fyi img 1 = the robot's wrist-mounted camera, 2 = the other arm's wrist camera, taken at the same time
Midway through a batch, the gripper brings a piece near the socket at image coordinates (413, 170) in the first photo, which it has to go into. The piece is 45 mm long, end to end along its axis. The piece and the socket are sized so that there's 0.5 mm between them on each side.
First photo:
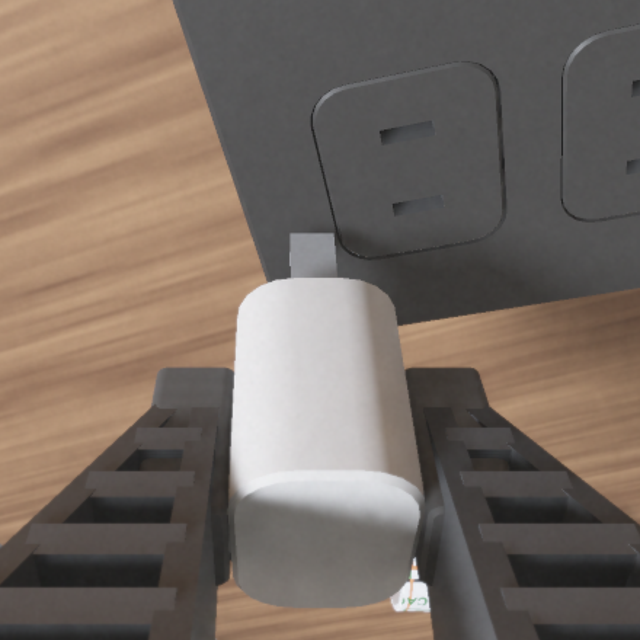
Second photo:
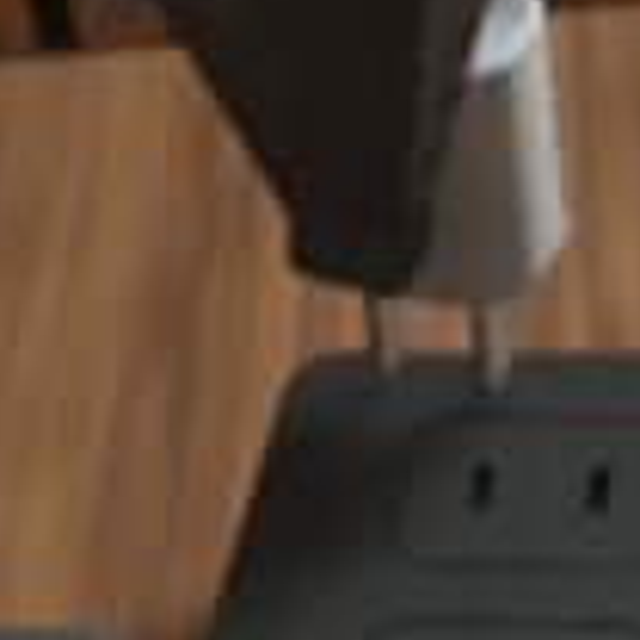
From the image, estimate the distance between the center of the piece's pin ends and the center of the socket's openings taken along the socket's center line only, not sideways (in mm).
2
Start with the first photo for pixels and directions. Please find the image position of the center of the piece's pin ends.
[310, 268]
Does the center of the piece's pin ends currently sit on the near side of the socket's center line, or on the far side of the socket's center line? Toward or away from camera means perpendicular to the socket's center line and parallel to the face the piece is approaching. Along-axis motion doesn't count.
far side
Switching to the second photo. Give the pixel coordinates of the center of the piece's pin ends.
[443, 370]
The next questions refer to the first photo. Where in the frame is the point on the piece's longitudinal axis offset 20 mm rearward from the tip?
[315, 371]
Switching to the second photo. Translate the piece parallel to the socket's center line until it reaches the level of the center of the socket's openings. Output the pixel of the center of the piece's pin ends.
[445, 387]
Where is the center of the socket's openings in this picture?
[539, 488]
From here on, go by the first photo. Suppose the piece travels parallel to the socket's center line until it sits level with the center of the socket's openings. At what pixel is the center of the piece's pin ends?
[310, 257]
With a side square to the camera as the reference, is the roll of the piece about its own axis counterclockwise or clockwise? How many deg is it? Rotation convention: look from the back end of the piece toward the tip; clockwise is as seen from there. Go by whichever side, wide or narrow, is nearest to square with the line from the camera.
3.7 deg clockwise
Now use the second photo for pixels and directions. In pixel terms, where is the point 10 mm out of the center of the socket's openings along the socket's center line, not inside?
[531, 413]
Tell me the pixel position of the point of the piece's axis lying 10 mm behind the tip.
[433, 297]
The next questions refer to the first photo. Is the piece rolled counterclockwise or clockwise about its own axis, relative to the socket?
clockwise
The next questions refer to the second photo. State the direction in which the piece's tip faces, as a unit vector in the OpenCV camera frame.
[0.08, 0.82, 0.56]
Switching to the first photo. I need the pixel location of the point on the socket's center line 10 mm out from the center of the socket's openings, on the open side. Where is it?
[423, 215]
